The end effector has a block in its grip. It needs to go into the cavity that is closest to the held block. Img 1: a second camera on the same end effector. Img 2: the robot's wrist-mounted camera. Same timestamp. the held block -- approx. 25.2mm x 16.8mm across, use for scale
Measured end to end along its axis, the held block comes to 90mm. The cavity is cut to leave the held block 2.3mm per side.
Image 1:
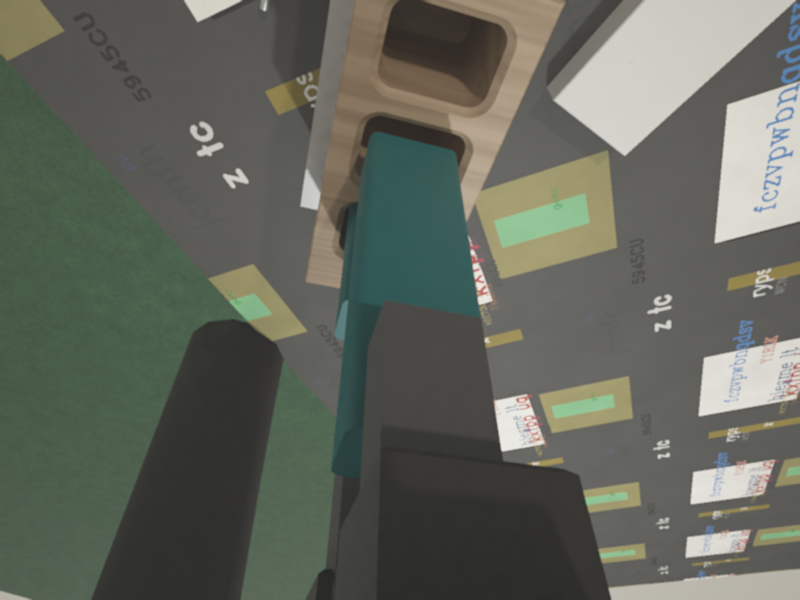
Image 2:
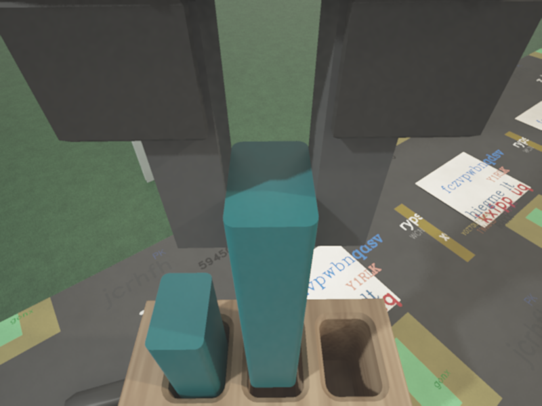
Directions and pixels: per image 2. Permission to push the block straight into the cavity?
Yes. It's lined up and straight, so slide it straight in.
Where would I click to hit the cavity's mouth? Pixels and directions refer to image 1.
[409, 162]
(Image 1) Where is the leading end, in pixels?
[407, 167]
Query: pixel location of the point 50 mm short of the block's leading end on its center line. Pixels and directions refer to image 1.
[410, 288]
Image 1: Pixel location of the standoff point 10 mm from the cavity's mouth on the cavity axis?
[410, 181]
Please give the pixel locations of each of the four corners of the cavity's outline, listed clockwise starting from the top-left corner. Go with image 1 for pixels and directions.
[367, 115], [471, 141], [446, 203], [352, 181]
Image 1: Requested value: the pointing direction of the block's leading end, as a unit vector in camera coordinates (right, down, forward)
[0.00, -0.72, 0.69]
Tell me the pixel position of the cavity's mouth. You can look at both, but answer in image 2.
[274, 353]
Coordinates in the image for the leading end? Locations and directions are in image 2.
[272, 351]
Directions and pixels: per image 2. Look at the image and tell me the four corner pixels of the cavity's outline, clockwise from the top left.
[249, 317], [299, 317], [305, 395], [246, 396]
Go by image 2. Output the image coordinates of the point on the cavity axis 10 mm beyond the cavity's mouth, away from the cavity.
[275, 343]
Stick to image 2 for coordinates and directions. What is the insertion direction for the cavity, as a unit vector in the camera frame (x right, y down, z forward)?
[0.00, 0.70, 0.71]
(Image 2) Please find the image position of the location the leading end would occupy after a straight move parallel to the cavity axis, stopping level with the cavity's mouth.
[272, 352]
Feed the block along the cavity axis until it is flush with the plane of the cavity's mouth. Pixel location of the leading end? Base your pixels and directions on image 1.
[407, 164]
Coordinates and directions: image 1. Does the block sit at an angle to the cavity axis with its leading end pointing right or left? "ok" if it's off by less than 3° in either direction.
ok
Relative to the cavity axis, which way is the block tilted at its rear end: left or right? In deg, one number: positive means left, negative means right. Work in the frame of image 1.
0
